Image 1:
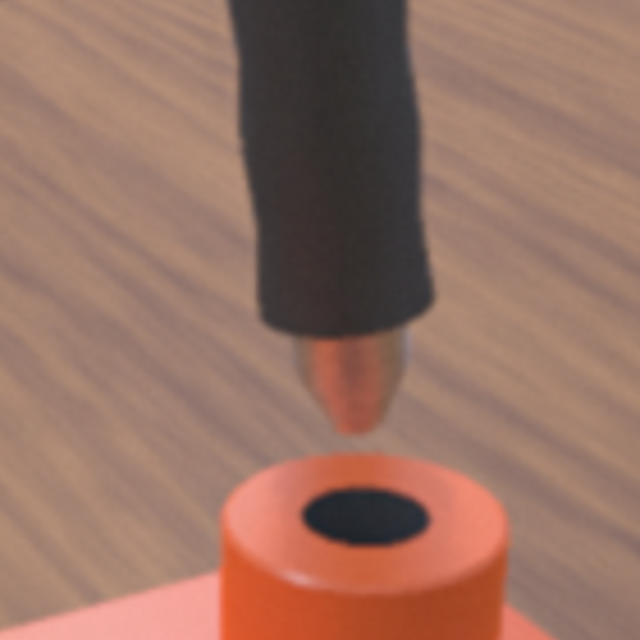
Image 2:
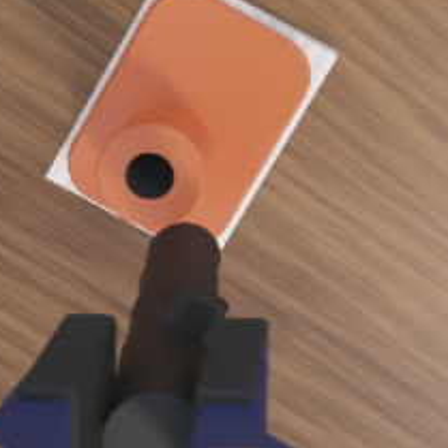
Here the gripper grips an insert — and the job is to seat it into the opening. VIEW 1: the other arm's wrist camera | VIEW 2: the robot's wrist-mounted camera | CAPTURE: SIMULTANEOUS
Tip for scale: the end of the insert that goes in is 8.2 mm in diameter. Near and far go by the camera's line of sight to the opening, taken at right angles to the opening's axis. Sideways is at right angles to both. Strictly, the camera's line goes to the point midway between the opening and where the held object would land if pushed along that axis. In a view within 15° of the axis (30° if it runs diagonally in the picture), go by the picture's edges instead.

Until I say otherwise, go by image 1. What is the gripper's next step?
Swing the insert's back end 7 deg right, pivoting on its tip. Move the insert 1 mm right and 13 mm to the near side. Then slide it straight in.
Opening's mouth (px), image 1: (365, 516)
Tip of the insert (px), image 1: (357, 424)
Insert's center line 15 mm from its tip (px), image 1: (339, 224)
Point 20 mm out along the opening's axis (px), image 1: (379, 236)
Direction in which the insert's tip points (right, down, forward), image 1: [0.11, 0.87, 0.49]
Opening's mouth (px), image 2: (149, 176)
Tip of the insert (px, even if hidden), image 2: (187, 237)
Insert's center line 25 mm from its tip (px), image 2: (177, 297)
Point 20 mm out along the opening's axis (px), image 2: (121, 219)
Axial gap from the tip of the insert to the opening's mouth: 0 mm
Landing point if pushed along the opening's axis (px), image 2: (187, 236)
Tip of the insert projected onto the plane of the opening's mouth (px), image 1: (357, 429)
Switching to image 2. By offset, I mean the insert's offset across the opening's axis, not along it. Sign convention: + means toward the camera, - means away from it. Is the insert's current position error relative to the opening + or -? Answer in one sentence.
The error is -.
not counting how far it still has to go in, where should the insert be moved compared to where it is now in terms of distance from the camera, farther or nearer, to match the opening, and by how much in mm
nearer, 7 mm
